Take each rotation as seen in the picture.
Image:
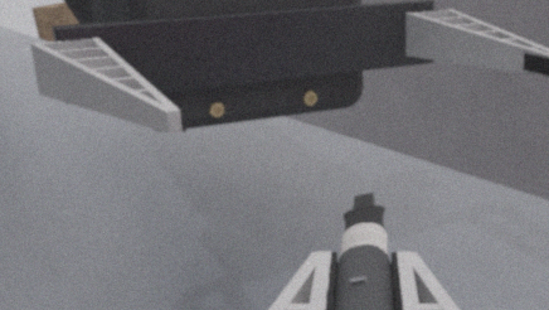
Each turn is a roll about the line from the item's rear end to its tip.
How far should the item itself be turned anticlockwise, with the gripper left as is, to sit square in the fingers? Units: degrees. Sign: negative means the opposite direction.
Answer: -11
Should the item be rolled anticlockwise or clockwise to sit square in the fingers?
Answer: clockwise
